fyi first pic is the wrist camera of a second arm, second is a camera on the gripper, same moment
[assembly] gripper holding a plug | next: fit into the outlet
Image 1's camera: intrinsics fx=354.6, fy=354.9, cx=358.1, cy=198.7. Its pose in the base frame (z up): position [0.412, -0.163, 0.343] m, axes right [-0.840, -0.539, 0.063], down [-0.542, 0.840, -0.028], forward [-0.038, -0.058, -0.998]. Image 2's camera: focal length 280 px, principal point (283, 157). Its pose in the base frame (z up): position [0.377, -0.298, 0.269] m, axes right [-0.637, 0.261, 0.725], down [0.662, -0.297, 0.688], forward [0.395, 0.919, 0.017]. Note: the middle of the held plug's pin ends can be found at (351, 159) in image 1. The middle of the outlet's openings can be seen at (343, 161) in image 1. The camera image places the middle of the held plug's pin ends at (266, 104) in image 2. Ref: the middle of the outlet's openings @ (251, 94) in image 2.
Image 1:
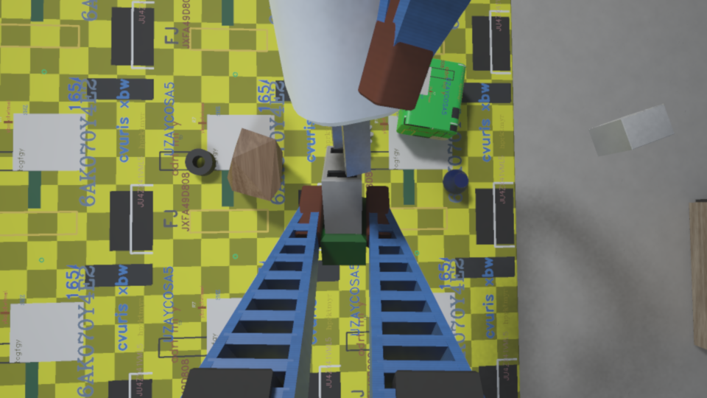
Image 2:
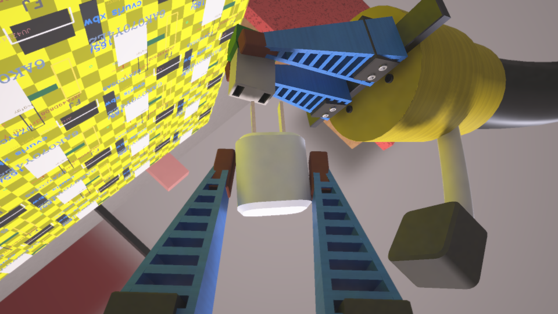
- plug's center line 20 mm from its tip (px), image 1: (346, 88)
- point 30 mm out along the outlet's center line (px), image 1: (340, 52)
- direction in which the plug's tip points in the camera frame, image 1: [0.04, 0.72, 0.69]
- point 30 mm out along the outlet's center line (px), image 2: (249, 155)
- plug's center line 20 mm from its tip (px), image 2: (269, 145)
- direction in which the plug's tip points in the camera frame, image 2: [-0.08, -0.95, 0.31]
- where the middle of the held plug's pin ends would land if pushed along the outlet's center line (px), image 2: (266, 95)
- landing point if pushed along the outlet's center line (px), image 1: (351, 174)
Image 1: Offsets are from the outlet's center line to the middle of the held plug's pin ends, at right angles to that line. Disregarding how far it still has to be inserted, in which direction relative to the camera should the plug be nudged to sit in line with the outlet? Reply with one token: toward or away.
away
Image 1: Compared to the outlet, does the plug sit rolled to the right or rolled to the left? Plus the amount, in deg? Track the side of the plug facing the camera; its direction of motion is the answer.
18° right
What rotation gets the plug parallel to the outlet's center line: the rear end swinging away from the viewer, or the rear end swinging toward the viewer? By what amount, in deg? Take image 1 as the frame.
6° away
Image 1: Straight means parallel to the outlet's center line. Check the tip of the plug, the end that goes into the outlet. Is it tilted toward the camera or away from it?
Away from it
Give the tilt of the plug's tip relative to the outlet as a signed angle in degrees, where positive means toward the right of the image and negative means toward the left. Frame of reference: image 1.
+3°
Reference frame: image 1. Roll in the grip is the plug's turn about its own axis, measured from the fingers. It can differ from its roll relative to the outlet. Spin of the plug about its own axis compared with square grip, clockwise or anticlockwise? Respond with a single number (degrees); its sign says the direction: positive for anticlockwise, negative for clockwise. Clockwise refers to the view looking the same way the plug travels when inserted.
-9
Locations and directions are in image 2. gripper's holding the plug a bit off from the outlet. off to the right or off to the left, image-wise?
to the right
